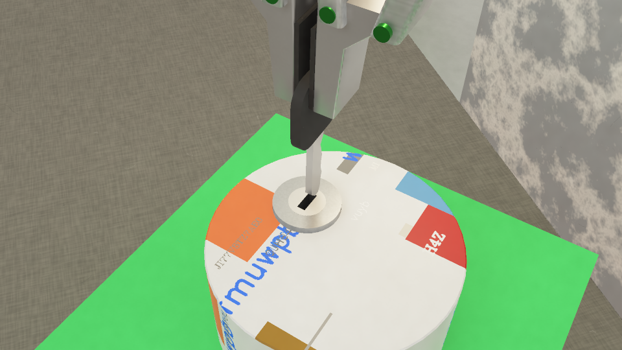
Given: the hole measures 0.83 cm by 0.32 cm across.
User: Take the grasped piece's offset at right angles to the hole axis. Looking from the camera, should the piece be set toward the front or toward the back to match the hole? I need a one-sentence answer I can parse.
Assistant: It should be set toward the front.
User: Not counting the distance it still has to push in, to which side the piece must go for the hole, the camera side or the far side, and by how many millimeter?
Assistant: To the camera side, 3 mm.
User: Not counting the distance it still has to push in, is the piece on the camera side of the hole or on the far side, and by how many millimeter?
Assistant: On the far side, 3 mm.
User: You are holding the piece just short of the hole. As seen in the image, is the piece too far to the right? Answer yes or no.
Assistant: Yes
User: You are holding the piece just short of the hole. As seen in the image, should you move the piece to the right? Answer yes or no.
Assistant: No
